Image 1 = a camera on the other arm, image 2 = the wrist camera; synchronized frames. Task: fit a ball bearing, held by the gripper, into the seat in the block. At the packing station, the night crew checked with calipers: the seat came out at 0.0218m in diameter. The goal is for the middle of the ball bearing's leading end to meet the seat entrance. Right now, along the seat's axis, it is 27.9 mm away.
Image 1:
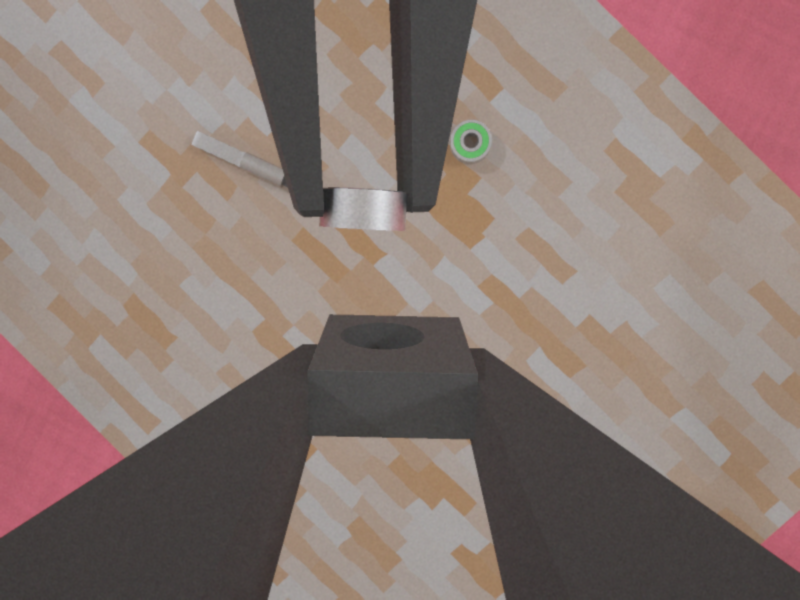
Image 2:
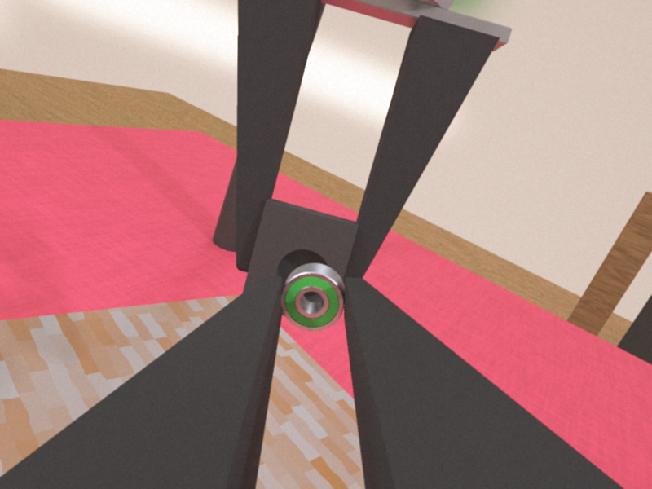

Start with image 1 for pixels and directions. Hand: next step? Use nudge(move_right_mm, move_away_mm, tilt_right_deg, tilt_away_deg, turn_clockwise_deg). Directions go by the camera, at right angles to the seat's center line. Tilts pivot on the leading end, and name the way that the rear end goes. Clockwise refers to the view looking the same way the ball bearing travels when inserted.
nudge(5.4, 1.9, -2, -8, 0)
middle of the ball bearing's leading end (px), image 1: (362, 228)
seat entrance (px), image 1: (382, 335)
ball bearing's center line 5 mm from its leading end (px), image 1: (363, 207)
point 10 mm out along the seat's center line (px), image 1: (383, 297)
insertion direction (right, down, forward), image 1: [-0.03, 0.96, 0.26]
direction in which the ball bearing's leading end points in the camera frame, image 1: [-0.05, 0.99, 0.12]
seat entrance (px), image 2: (302, 276)
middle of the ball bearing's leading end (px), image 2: (314, 292)
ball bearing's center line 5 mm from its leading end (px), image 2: (313, 297)
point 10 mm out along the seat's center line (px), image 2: (301, 281)
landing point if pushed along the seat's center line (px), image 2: (317, 274)
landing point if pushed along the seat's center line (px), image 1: (361, 337)
